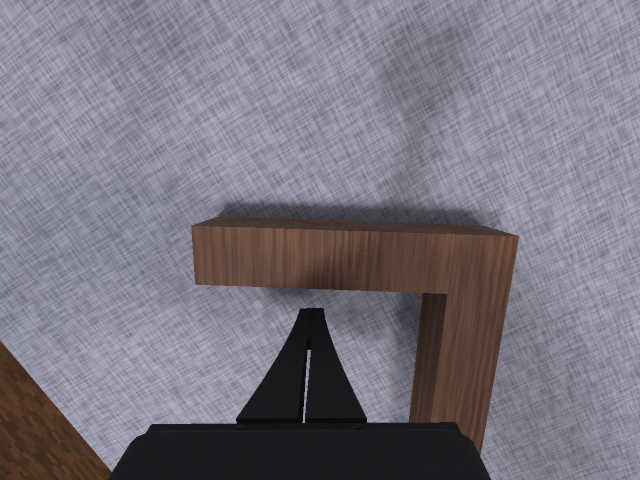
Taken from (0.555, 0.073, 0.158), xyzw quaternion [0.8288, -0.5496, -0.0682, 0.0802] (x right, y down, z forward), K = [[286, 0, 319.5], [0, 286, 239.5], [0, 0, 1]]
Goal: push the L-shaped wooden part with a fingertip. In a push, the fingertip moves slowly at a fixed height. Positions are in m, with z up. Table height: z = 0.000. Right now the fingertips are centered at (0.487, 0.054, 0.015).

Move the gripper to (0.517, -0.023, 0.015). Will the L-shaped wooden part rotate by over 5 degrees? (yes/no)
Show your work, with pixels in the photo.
The push goes from (312, 311) to (466, 317).
In the photo, it goes mostly right.
The center of mass is at (395, 311).
The push's line passes through the center of mass.
Pushing right, through the center of mass, slides it with almost no turn.
Answer: no
